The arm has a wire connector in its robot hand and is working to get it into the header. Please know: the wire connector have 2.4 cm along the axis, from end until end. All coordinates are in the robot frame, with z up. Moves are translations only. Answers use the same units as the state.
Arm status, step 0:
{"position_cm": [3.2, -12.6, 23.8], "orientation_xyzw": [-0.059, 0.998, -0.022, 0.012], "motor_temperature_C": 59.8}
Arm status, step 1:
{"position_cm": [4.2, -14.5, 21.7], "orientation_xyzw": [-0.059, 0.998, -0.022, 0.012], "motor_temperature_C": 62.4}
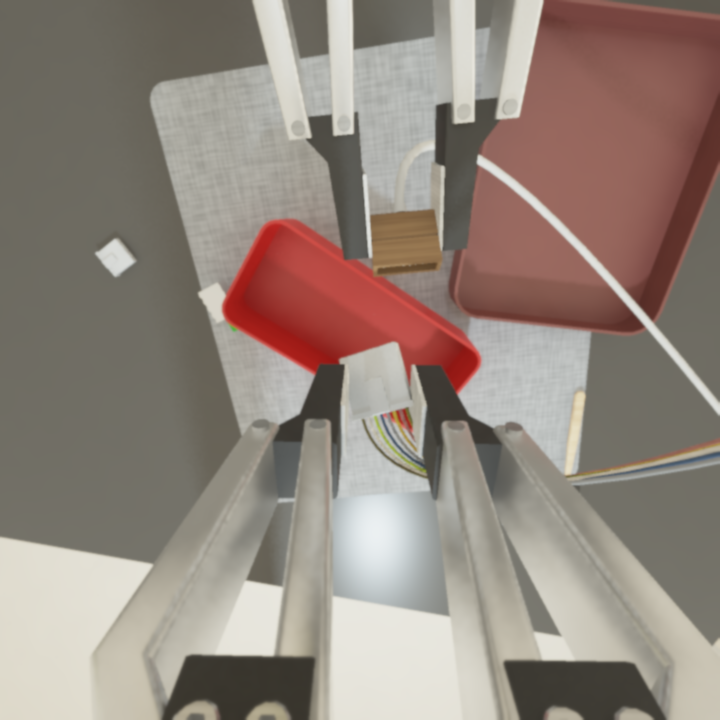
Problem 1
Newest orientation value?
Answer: [-0.059, 0.998, -0.022, 0.012]
